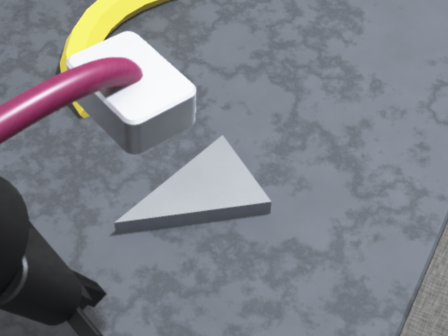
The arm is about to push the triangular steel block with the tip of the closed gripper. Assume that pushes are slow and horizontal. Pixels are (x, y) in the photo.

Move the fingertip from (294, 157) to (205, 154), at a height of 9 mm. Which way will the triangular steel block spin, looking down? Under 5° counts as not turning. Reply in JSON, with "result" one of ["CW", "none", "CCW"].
{"result": "CCW"}
